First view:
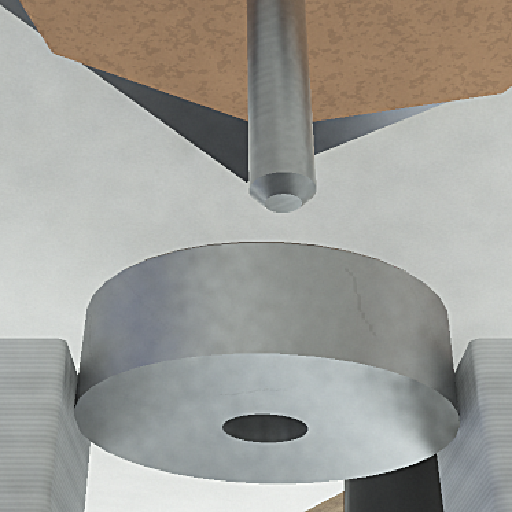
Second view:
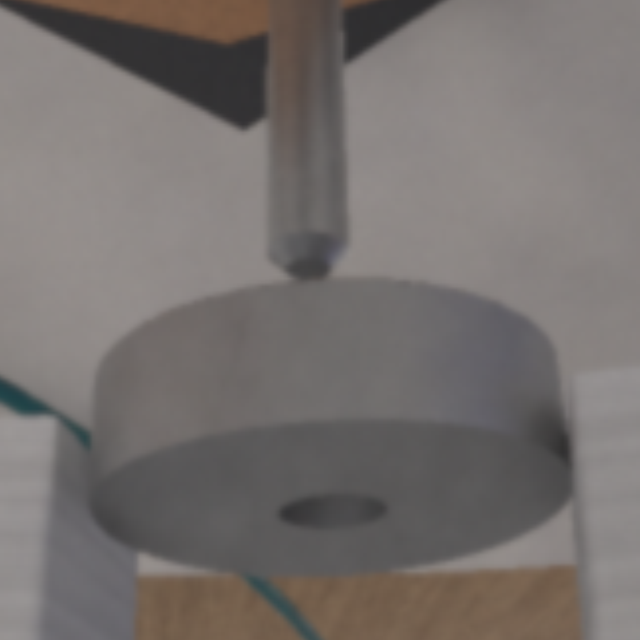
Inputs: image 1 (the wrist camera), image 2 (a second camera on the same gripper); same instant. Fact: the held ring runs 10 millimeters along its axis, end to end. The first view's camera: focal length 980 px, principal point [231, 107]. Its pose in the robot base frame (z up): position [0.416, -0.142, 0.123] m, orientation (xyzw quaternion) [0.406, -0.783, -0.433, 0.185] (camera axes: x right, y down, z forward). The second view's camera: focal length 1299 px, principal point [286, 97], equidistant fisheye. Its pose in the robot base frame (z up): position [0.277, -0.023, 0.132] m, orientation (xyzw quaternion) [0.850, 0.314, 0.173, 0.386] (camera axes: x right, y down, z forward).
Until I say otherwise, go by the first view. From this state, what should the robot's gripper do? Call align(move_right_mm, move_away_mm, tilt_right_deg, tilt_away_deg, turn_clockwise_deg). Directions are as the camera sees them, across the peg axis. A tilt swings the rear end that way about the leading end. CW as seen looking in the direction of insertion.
align(2.1, -3.0, 2, 0, 0)

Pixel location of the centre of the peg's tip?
[283, 203]

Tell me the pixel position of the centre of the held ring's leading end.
[266, 326]

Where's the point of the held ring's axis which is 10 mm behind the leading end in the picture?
[265, 426]

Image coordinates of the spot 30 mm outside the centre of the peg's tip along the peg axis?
[294, 502]

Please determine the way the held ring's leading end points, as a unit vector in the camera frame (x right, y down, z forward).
[0.03, -0.80, 0.60]

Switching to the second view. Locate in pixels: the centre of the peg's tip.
[307, 269]

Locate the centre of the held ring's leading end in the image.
[326, 387]

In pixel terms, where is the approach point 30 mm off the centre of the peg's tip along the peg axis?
[310, 619]

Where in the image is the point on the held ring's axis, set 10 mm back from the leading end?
[332, 509]

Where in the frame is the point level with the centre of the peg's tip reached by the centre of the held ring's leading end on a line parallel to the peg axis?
[324, 249]

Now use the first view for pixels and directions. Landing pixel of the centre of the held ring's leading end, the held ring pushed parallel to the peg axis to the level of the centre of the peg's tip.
[263, 218]
